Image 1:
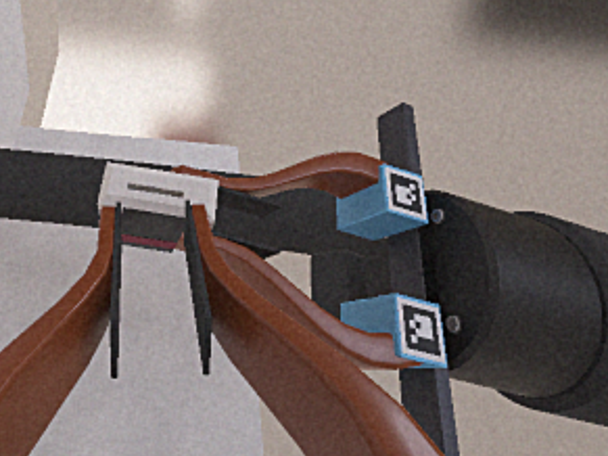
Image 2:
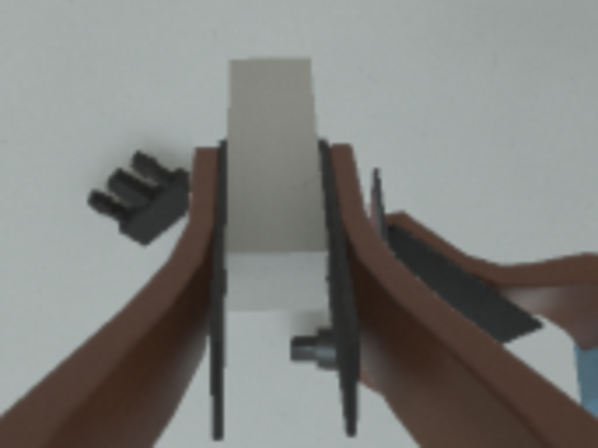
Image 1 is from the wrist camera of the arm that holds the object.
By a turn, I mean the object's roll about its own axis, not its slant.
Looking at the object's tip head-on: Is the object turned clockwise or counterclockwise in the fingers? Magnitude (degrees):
9° counterclockwise
